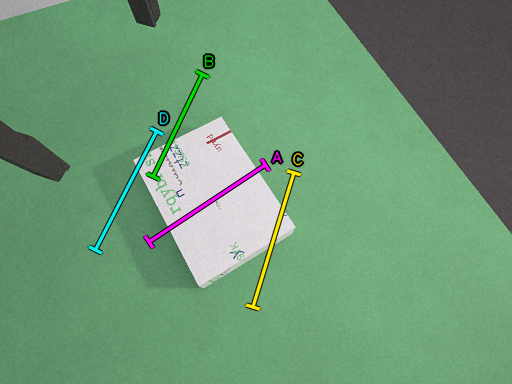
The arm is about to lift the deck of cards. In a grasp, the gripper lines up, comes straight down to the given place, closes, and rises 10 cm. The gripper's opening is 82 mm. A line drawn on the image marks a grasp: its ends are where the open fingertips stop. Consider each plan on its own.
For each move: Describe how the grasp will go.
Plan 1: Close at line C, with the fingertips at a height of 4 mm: It slips out as the fingers close.
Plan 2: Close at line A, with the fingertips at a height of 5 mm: It's held firmly, and lifts cleanly.
